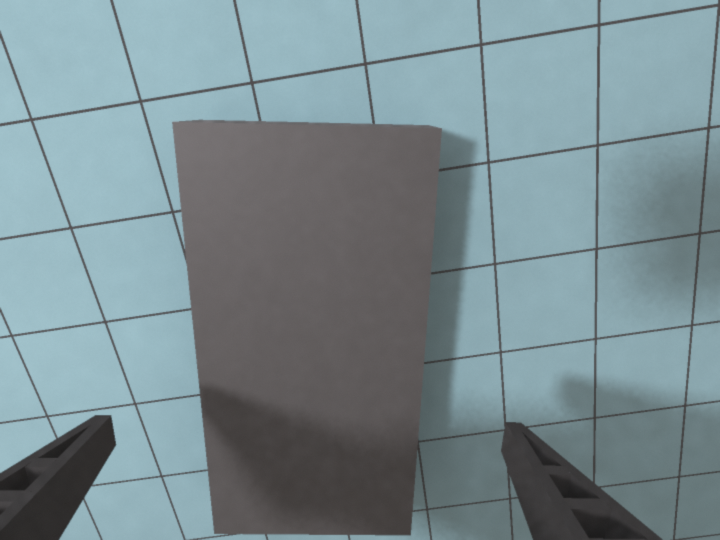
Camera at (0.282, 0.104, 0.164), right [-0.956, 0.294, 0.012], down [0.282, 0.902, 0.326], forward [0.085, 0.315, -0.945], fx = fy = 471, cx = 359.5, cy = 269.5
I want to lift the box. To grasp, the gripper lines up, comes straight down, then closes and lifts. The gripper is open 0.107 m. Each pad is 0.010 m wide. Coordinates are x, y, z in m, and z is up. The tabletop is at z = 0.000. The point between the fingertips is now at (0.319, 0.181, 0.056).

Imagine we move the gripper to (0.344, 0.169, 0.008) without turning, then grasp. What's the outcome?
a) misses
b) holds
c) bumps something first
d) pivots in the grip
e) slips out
c
